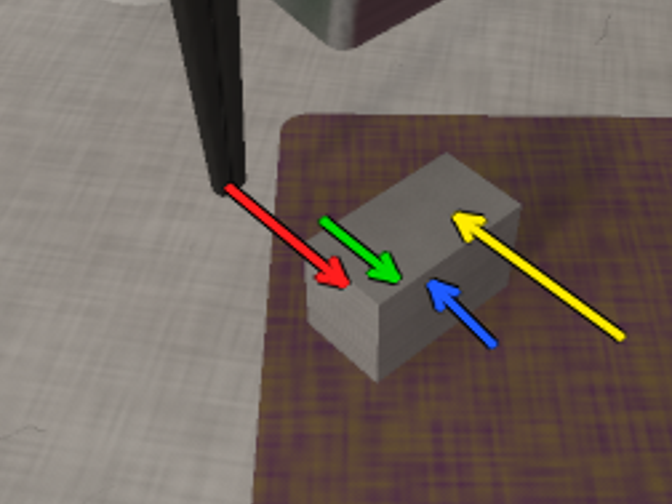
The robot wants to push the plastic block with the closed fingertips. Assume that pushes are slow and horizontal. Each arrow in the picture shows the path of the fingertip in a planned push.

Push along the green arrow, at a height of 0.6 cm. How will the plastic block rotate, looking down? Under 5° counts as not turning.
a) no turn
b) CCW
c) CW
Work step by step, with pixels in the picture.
The push goes from [324, 221] to [394, 278].
In the picture, it goes mostly right.
The center of mass is at [412, 265]. Projected to the push's height, it's at [410, 290].
The push's line passes through the center of mass.
Pushing right, through the center of mass, slides it with almost no turn.
Answer: a
